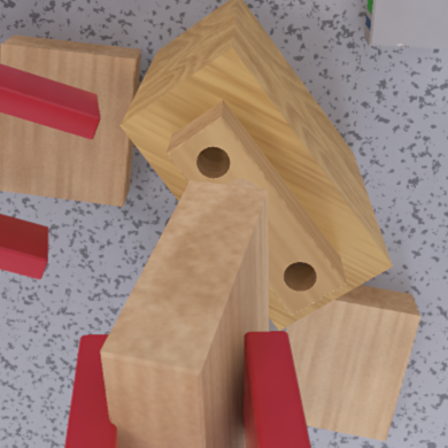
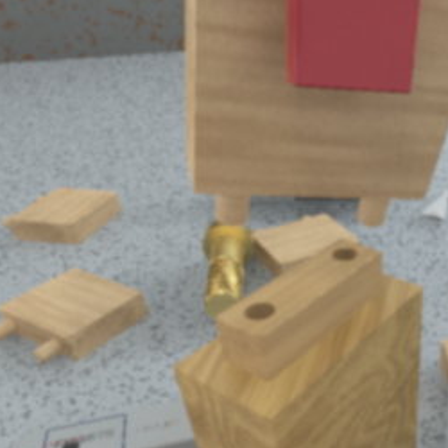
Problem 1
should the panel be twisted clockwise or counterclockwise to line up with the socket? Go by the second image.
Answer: counterclockwise
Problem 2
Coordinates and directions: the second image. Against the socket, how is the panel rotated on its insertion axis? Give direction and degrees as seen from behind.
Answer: Clockwise 35°
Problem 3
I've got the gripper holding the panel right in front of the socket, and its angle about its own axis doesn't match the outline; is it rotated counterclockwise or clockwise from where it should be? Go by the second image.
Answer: It's rotated 35° clockwise from where it should be.
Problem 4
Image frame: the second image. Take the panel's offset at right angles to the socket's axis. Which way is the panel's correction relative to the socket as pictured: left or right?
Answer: Left
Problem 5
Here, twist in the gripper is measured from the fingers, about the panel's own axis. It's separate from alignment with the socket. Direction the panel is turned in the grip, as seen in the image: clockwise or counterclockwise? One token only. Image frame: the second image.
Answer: counterclockwise
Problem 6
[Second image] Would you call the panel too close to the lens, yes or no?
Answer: Yes
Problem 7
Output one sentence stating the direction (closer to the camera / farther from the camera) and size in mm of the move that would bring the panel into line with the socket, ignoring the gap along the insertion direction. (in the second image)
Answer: Move it 2 mm farther from the camera.
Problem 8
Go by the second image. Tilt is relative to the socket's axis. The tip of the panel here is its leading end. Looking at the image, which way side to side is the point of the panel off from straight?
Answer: Left
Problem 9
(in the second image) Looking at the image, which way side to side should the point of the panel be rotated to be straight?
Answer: Right
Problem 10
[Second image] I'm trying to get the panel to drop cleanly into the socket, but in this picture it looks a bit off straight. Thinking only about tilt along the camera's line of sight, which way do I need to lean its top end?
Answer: Away from the camera
